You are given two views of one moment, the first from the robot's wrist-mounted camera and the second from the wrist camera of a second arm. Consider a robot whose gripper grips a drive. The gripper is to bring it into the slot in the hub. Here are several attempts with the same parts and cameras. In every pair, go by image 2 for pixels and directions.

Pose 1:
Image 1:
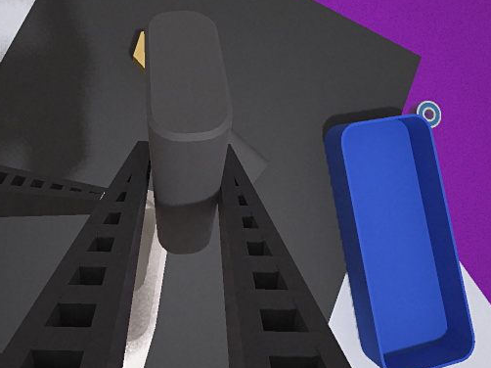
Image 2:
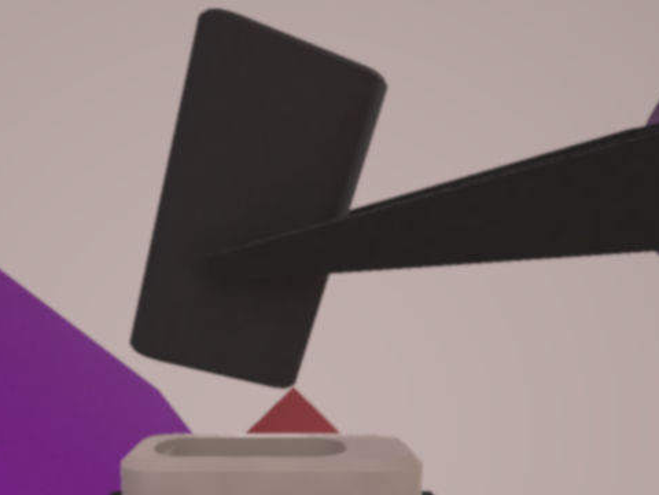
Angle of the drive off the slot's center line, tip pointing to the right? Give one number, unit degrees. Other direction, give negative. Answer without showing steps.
-16
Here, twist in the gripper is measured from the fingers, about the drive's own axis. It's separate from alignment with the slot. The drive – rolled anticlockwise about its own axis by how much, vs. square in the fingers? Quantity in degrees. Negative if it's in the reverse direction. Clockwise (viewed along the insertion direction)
6
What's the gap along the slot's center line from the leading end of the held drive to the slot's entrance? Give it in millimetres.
15 mm

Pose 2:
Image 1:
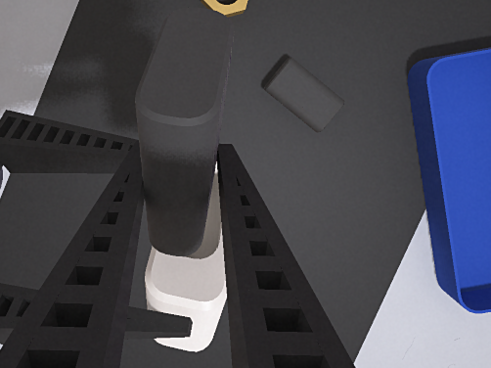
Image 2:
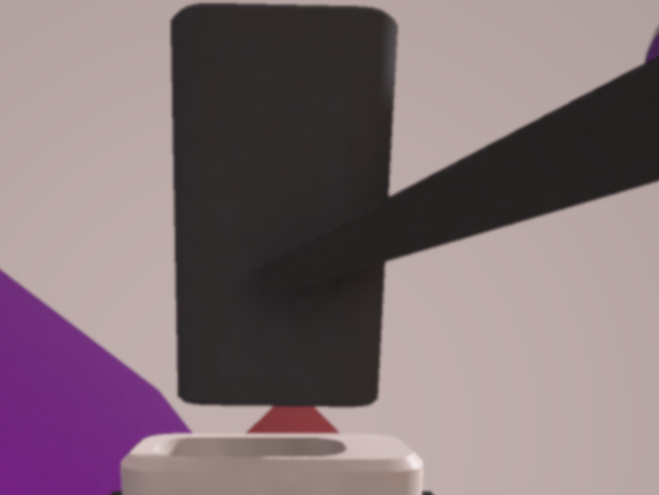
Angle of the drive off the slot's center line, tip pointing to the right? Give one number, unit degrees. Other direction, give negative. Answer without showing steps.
-1
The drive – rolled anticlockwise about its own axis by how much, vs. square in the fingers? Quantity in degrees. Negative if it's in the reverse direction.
-10
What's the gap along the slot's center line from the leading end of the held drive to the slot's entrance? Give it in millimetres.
10 mm

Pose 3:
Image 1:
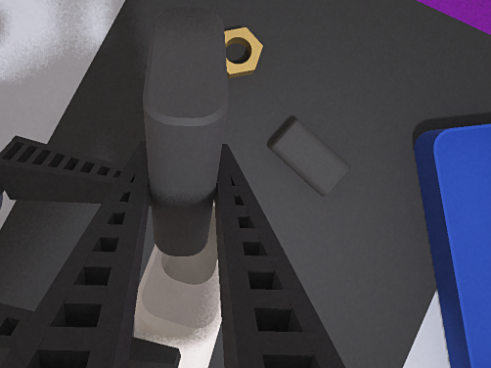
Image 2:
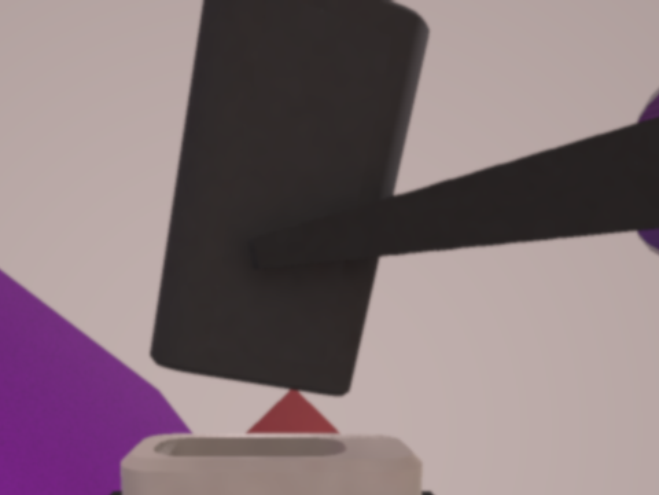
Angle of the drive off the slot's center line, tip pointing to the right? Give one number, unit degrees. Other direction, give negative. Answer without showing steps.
-11
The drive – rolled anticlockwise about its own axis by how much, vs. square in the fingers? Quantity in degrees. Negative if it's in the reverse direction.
0
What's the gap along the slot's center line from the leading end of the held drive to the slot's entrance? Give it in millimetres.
14 mm

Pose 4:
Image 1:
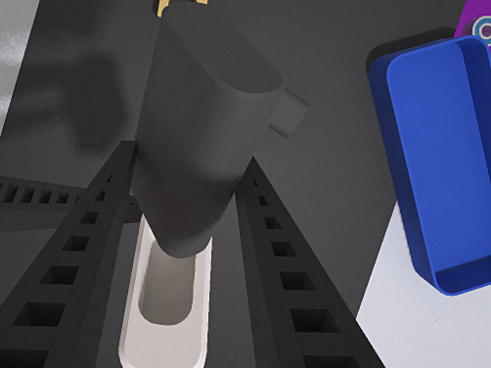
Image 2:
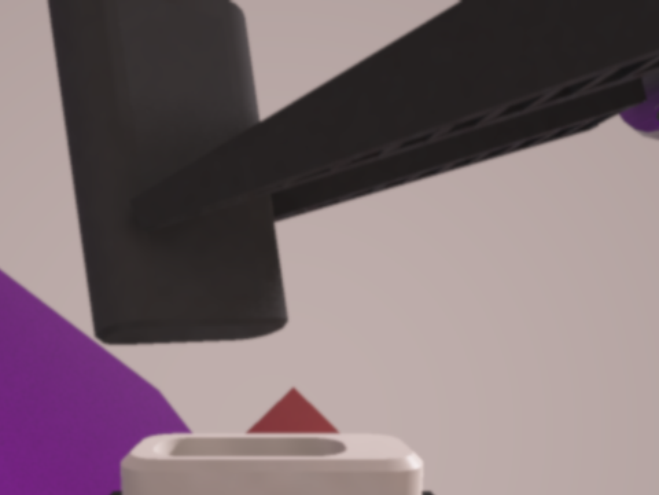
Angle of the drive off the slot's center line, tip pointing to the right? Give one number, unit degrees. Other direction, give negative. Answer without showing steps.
7
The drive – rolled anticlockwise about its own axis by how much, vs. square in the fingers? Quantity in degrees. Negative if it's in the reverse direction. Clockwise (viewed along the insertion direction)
29
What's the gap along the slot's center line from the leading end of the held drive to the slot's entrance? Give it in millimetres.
22 mm
